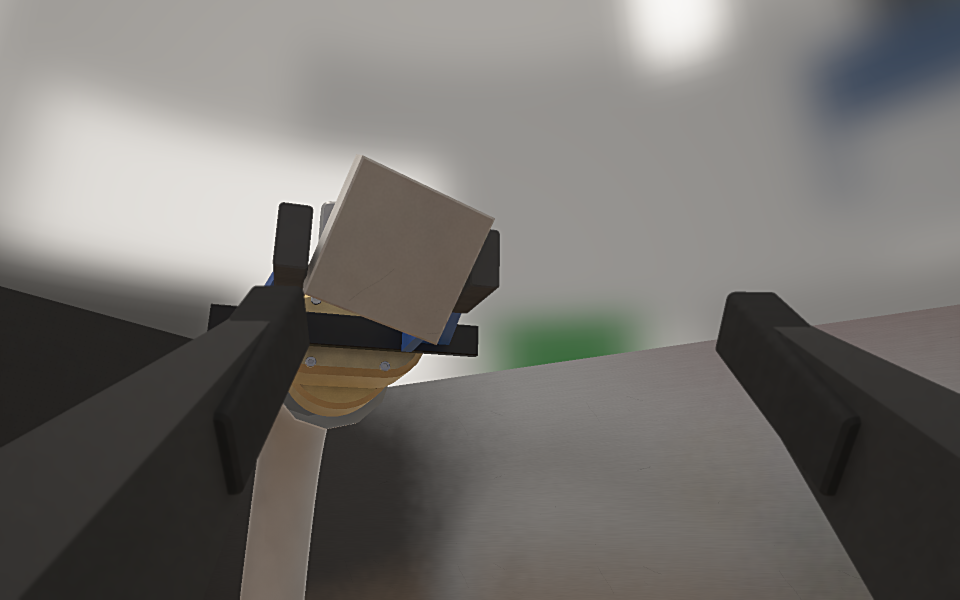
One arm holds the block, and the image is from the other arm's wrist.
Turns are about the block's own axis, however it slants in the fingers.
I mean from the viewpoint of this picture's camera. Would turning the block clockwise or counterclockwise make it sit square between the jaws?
Counterclockwise
